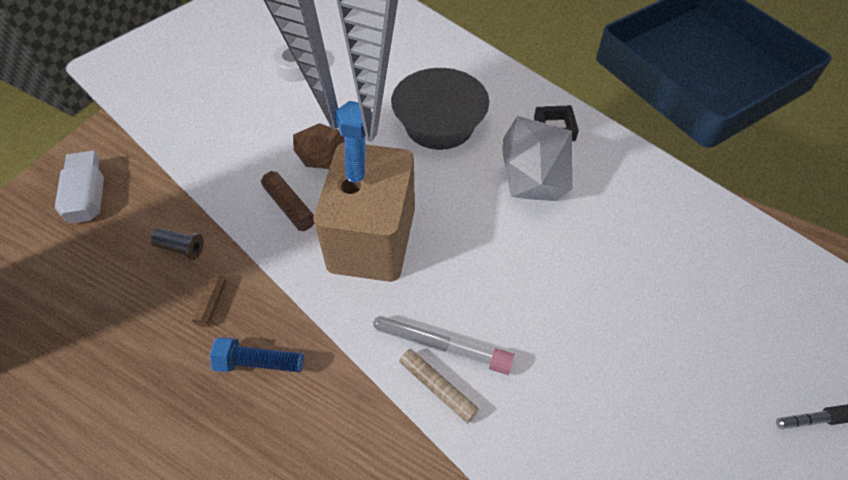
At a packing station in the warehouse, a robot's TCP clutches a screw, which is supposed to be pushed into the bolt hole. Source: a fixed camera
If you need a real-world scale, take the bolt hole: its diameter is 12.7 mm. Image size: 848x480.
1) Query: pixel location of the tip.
[355, 175]

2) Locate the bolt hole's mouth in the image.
[350, 183]

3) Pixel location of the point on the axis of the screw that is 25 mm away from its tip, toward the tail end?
[355, 146]

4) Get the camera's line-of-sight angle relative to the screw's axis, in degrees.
41

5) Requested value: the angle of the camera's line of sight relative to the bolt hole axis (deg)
40

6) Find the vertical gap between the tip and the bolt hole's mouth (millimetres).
6.7

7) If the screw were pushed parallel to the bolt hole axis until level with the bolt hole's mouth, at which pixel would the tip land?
[356, 182]

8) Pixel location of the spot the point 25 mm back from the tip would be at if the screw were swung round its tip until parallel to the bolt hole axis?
[351, 147]

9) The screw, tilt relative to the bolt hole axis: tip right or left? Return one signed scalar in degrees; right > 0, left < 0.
-5

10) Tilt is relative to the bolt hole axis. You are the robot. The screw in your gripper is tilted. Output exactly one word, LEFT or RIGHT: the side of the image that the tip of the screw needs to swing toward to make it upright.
RIGHT
